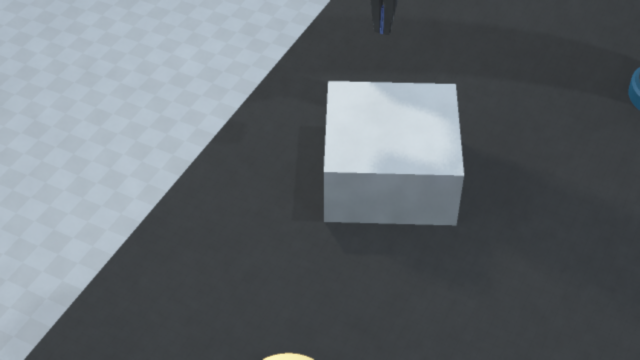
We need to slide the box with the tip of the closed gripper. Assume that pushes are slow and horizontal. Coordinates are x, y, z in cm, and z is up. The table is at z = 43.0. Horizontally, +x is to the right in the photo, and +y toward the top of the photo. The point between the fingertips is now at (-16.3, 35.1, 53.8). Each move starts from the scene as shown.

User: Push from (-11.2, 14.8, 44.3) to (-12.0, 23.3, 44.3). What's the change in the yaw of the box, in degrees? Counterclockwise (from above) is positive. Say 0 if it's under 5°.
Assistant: 25

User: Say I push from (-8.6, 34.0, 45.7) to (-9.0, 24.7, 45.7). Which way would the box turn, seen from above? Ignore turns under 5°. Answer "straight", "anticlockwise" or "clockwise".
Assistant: clockwise

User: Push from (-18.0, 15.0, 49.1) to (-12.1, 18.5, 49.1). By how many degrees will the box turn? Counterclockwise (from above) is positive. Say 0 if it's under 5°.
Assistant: 16

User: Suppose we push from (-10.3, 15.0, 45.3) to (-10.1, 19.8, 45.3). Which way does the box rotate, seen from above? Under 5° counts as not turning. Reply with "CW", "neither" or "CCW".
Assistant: CCW

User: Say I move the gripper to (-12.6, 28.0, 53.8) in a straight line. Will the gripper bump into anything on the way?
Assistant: No

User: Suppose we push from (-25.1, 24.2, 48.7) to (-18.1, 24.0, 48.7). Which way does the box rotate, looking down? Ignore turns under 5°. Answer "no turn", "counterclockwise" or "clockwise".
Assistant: no turn

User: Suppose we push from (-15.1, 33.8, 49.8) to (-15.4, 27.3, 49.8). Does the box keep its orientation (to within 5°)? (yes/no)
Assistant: yes

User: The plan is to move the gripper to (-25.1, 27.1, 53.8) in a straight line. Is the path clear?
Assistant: Yes.

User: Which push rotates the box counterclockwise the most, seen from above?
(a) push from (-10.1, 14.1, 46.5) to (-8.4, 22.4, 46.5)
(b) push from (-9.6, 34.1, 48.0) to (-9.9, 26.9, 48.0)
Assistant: (a)

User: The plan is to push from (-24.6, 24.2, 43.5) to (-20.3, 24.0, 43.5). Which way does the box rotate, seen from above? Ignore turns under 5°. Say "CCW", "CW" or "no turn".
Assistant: no turn

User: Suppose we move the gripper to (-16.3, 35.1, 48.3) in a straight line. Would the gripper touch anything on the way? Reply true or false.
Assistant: false
